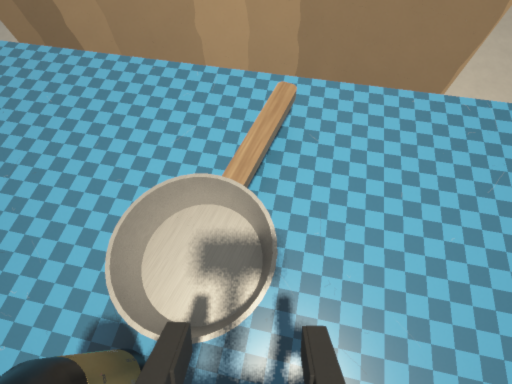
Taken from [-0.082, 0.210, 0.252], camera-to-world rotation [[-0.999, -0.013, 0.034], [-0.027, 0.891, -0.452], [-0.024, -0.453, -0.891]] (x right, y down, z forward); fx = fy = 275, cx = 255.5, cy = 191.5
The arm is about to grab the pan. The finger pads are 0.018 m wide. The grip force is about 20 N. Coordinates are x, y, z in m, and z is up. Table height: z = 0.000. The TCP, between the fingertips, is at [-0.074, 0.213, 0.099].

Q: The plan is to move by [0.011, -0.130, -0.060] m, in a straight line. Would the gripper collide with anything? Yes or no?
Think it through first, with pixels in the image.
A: Path of the gripper's tip: [246, 338] to [243, 173]
Height above the table: 0.099 m to 0.039 m
After 0.133 m, a finger hits the pan at [212, 178].
Answer: Yes

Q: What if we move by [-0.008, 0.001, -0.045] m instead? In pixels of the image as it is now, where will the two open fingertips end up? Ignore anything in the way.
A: [219, 338] and [304, 341]
